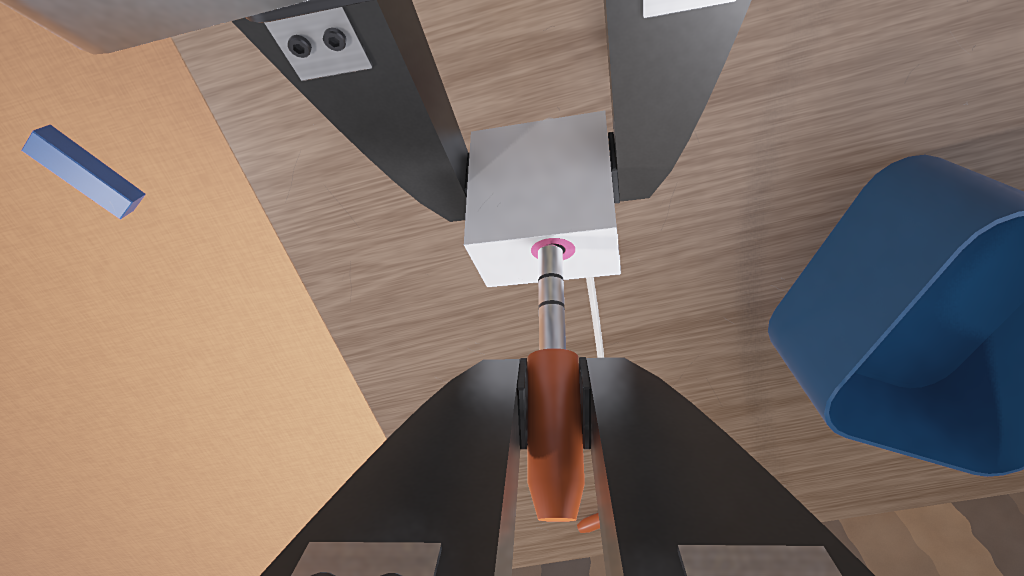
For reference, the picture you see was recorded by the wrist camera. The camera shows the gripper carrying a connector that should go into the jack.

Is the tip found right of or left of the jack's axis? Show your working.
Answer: Tip at (550,249), jack at (553,250)
Gap along the axis ≈ 2.0 mm
Pushed straight in, it lands at (549,242)
Its miss has a component of 3.0 px left
Scale that way ≈ 3.79 px/mm
Offset = 3.0 / 3.79 = 0.8 mm
So: left

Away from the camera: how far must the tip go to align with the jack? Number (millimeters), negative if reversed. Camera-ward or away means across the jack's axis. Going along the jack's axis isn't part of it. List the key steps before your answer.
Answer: Tip at (550,249), jack at (553,250)
Gap along the axis ≈ 2.0 mm
Pushed straight in, it lands at (549,242)
Its miss has a component of 7.9 px towards the camera
Scale that way ≈ 2.05 px/mm
Offset = 7.9 / 2.05 = 3.9 mm
So: 3.9

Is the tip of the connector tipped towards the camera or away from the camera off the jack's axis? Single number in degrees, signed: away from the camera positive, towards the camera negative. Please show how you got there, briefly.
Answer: If it were straight, the connector would be seen about 58° from end-on
It's seen about 58° from end-on
Its back end leans 58 - 58 = 0°
So: 0

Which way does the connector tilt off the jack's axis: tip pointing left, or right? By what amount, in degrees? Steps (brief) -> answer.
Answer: Tip at (550,249)
50 mm back along its center line: (555,445)
If it were straight, that would be at (555,445)
The difference has a component of 0.0 px left
At about 4.65 px/mm, that's 0.0 / 4.65 = 0.0 mm
Its back end leans asin(0.0 / 50) = 0° that way
So: 0 degrees

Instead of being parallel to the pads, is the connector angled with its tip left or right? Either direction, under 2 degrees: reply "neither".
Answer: neither

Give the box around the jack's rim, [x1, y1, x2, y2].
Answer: [540, 243, 565, 256]

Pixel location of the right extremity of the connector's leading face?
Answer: (558,248)

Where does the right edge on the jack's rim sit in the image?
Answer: (565,249)

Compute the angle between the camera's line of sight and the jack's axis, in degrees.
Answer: 58 degrees

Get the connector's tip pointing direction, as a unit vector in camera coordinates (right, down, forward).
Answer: [0.01, -0.88, 0.47]
